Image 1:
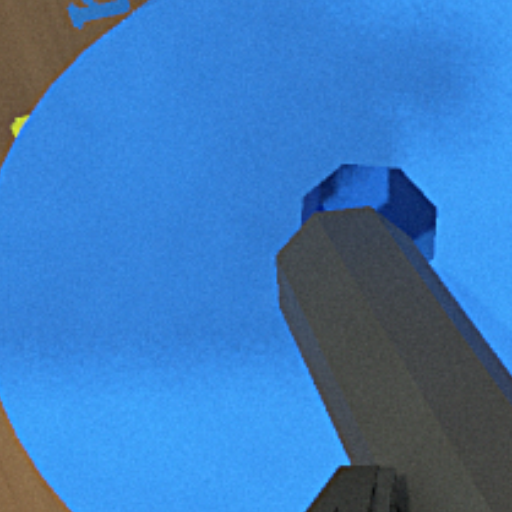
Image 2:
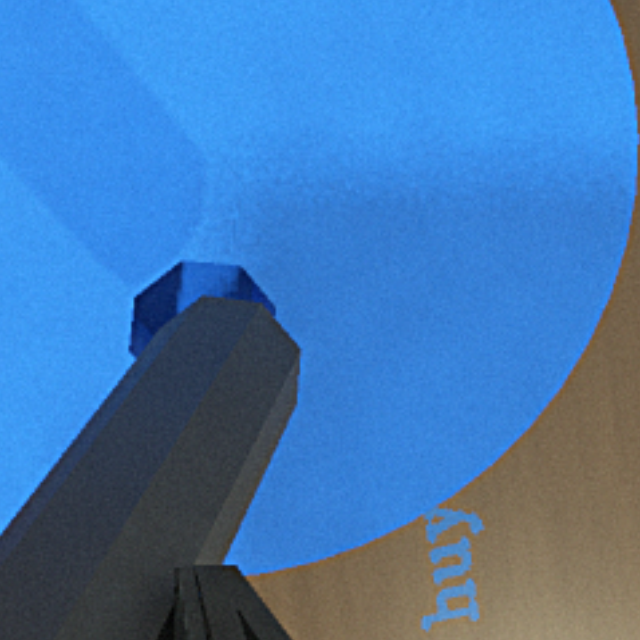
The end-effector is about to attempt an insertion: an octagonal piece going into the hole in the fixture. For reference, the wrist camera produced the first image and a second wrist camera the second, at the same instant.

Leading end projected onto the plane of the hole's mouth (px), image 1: (355, 233)
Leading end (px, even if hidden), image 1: (343, 269)
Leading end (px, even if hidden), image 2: (229, 364)
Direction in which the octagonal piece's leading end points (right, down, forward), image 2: [0.29, -0.33, 0.90]
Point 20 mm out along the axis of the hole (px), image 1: (349, 298)
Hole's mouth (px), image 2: (202, 329)
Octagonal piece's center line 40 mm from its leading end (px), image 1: (450, 449)
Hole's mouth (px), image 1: (368, 228)
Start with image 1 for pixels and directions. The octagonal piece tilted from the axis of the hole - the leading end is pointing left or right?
Left
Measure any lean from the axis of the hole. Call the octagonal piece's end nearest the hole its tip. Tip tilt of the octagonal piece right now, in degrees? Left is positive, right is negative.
+20°
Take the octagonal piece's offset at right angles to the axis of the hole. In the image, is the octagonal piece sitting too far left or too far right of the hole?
Left
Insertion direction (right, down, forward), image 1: [-0.06, -0.36, 0.93]
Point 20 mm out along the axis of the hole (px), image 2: (223, 407)
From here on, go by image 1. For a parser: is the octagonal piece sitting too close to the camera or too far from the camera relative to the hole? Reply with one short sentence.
It is too far from the camera.
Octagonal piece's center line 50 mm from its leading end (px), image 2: (76, 614)
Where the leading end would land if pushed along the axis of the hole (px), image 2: (217, 324)
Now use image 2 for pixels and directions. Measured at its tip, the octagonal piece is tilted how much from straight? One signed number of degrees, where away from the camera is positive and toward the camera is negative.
+7°
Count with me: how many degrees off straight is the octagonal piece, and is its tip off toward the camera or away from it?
7 degrees, away from the camera.
